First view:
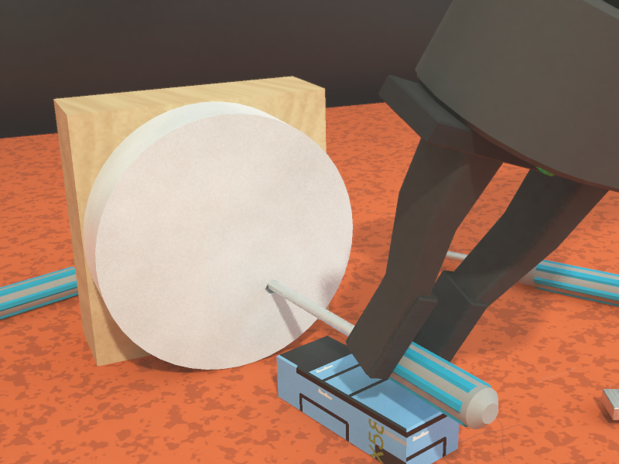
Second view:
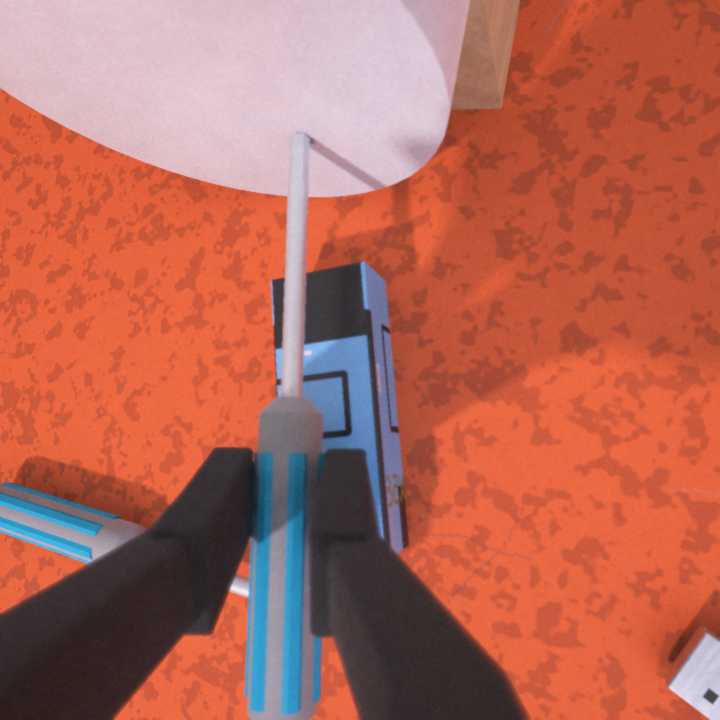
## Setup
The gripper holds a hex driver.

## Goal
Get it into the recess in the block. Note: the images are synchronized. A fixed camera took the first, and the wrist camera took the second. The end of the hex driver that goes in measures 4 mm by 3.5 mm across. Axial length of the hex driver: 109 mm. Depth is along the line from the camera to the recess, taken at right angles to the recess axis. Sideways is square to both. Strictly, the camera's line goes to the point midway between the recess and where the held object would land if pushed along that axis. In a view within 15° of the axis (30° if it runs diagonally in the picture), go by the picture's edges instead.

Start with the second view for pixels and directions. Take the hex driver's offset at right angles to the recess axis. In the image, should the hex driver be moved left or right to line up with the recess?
Right

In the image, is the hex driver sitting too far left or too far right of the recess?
Left

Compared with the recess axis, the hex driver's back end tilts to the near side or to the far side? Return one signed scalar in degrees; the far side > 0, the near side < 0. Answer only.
-6

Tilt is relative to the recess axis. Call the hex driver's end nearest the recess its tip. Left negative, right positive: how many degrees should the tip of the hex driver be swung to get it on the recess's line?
9°

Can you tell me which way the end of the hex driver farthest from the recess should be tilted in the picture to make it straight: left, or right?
Left

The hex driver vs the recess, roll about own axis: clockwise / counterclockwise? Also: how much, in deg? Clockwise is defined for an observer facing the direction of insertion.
19° clockwise

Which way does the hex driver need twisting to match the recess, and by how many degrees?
Counterclockwise, 19°

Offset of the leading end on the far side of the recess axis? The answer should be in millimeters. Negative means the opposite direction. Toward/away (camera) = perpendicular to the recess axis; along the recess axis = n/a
-1.6
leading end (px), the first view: (272, 284)
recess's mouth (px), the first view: (271, 288)
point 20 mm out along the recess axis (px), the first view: (292, 309)
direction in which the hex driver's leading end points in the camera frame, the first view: [-0.56, -0.27, 0.78]
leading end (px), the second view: (299, 137)
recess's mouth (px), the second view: (304, 140)
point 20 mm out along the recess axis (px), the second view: (284, 234)
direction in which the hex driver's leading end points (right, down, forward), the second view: [0.01, -0.99, 0.15]
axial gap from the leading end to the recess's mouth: 0.4 mm
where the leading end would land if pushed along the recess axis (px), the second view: (300, 135)
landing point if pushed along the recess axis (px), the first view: (271, 283)

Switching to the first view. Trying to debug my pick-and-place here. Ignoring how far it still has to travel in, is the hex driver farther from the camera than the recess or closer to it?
Closer
